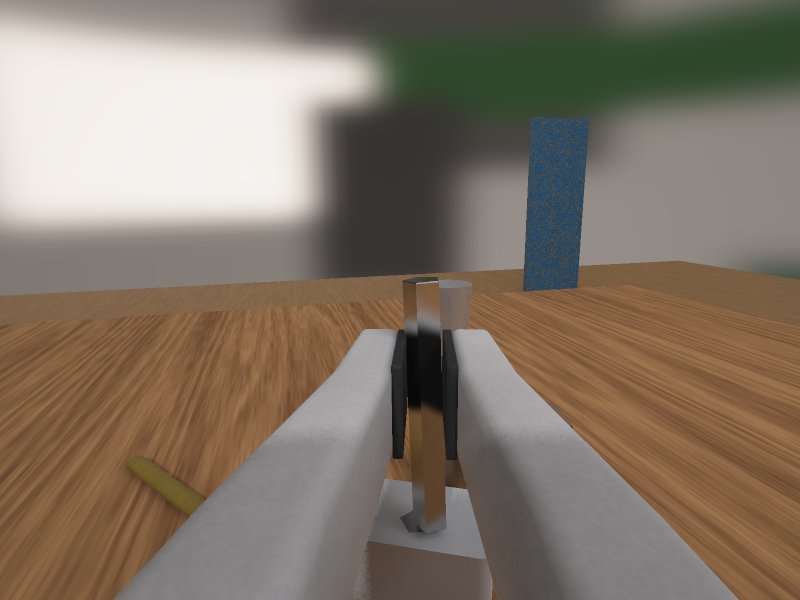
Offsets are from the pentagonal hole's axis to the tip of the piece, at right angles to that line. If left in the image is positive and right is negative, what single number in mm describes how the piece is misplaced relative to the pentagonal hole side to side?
-3 mm
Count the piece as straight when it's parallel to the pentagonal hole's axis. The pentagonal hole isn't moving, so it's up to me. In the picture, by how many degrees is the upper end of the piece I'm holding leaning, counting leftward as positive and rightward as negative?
2°
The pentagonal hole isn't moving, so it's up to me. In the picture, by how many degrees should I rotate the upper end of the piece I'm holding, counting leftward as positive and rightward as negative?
-2°
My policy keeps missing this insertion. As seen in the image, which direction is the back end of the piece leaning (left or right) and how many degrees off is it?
Left, 2 degrees
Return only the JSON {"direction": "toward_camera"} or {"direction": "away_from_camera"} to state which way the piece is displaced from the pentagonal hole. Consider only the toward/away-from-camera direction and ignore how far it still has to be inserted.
{"direction": "toward_camera"}
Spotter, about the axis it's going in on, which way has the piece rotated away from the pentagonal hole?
Counterclockwise
